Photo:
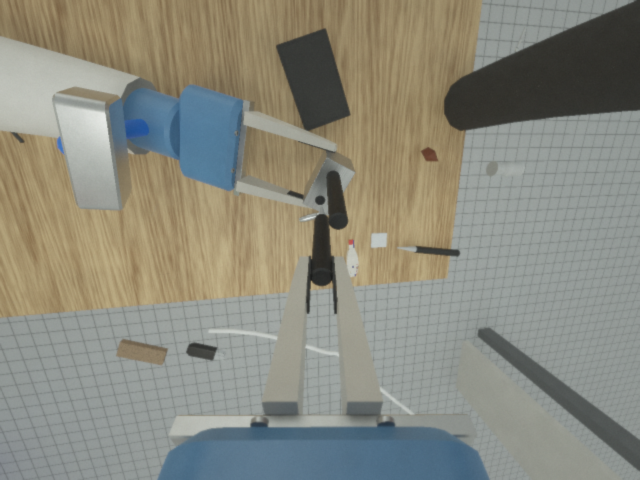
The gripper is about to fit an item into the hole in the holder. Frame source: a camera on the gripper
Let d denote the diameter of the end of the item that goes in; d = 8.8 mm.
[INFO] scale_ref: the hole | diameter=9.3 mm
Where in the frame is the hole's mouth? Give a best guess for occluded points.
(320, 200)

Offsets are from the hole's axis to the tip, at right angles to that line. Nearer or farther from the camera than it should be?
farther

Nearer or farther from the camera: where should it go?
nearer

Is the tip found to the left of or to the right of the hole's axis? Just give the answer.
right

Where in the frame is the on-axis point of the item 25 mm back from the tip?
(321, 217)

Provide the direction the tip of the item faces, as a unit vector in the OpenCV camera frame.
[0.01, -0.45, 0.89]

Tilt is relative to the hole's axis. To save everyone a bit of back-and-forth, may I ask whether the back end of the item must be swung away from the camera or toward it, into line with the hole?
Away

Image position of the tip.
(321, 207)

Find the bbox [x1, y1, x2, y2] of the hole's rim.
[314, 195, 325, 205]

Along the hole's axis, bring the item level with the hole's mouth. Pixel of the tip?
(321, 205)
